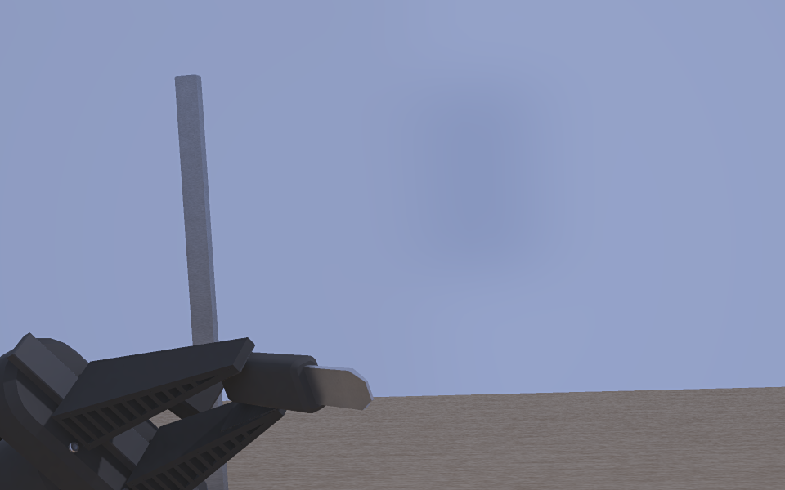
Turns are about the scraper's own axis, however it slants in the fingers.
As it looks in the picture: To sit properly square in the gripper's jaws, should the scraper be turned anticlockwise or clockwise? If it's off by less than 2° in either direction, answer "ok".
Anticlockwise
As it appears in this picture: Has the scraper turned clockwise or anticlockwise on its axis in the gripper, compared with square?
Clockwise
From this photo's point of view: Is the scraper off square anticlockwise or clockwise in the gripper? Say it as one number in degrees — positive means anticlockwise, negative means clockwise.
-24
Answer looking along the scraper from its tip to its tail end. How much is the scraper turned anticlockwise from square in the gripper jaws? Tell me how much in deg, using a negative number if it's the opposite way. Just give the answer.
-24
